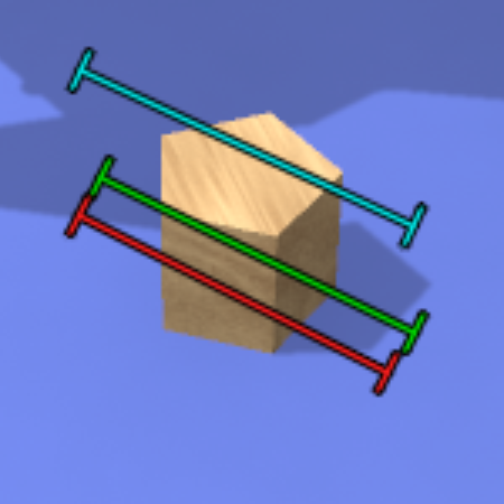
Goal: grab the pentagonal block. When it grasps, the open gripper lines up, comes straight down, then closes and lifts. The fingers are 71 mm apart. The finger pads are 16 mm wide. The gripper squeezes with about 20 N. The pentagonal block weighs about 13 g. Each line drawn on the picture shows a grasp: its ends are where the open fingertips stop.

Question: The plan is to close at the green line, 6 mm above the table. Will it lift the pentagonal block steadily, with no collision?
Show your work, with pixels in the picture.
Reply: Open fingertips: (100, 177) and (414, 332)
Way in: clear.
The fingers overlap it by 22 mm from their tips.
Width at the pads: 31 mm
Once gripped, the pads press on it head-on.
Weight: about 13 g
Center of mass: (241, 232), 4 mm horizontally from the middle of where it's gripped
The pads can hold that.
Answer: Yes.
